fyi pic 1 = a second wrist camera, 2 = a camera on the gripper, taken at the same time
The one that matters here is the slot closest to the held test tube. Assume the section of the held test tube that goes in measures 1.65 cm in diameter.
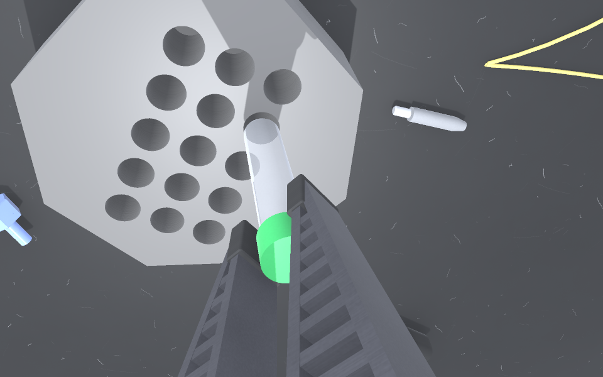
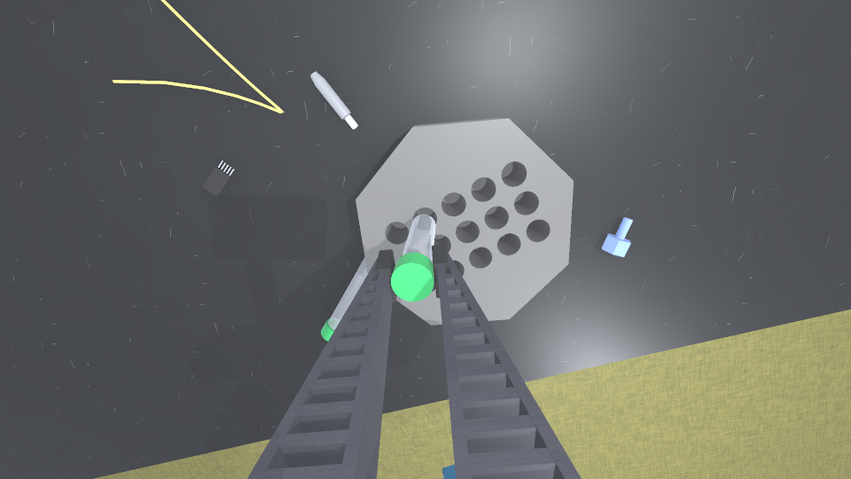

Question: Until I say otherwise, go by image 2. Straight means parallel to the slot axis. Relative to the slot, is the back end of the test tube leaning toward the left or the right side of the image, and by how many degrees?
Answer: Toward the left side, 3 degrees
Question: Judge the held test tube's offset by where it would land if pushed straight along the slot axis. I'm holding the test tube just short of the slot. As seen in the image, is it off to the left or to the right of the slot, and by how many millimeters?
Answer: To the left, 1 mm
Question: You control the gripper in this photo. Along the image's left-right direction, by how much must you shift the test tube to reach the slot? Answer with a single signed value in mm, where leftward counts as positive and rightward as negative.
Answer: -1 mm
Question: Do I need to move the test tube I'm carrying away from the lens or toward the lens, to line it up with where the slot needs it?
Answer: I need to move it toward the lens.
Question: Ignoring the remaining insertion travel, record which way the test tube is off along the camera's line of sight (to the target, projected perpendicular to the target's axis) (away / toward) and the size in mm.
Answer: Away, 2 mm
